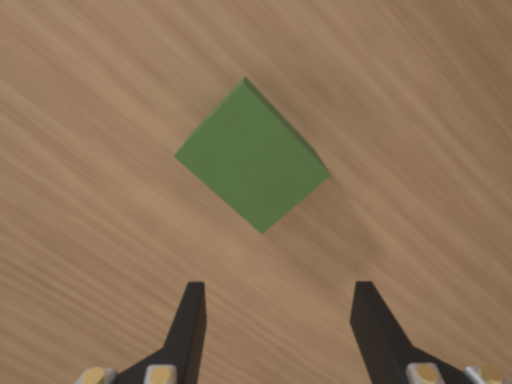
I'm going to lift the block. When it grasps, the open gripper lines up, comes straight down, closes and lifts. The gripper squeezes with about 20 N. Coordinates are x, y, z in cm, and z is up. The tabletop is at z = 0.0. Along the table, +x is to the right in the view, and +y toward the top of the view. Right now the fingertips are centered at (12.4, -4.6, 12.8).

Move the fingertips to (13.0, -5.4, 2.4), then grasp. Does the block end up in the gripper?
No.
